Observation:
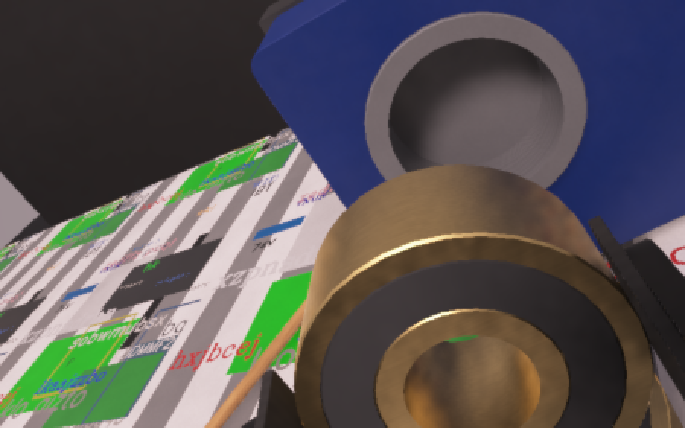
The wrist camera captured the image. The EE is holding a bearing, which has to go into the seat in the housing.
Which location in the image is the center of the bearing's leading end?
[454, 296]

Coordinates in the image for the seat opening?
[475, 122]

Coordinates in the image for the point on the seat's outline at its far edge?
[498, 194]

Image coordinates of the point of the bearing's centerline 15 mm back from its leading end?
[467, 370]

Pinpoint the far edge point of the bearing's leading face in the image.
[493, 404]

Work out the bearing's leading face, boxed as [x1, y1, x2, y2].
[311, 165, 600, 409]

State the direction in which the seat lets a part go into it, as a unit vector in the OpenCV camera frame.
[-0.01, -0.37, 0.93]

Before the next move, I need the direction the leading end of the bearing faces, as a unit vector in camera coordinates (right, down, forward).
[0.02, -0.31, 0.95]

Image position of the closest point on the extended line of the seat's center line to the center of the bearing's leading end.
[552, 290]

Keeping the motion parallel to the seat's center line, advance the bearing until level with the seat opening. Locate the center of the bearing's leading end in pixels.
[416, 126]

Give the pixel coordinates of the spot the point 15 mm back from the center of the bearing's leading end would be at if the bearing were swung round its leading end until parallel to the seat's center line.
[471, 376]

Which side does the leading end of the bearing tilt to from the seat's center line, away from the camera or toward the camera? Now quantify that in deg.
Away, 4°

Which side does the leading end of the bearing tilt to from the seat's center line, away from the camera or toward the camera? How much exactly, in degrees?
Away, 4°
